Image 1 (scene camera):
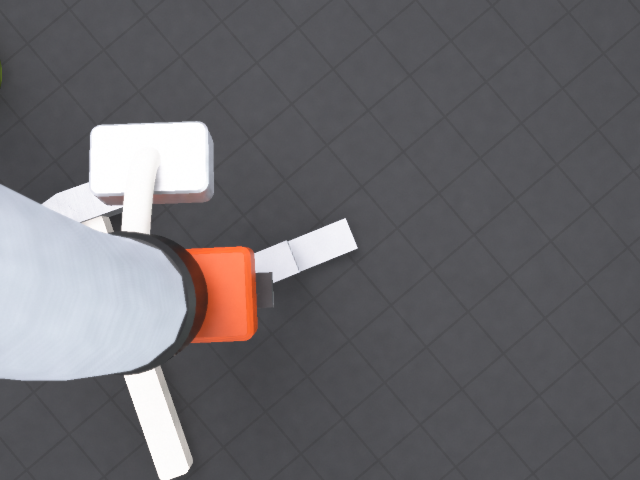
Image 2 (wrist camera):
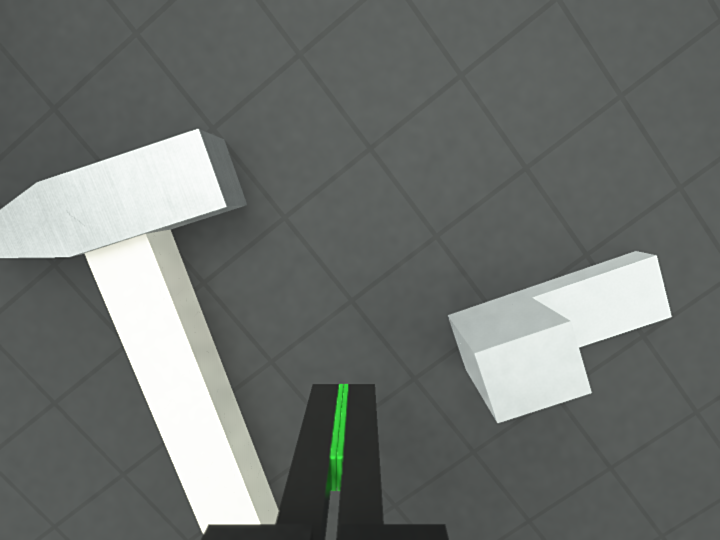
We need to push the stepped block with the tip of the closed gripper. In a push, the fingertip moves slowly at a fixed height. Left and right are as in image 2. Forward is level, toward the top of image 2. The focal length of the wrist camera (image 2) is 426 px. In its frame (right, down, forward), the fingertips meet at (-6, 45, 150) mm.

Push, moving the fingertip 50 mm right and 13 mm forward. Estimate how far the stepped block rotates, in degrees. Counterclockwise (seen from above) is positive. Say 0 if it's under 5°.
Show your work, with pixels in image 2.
The push goes from (344, 396) to (489, 362).
In image 2, it goes mostly right.
The center of mass is at (537, 334). Projected to the push's height, it's at (552, 346).
The push's line passes through the center of mass.
Pushing right, through the center of mass, slides it with almost no turn.
Answer: 0
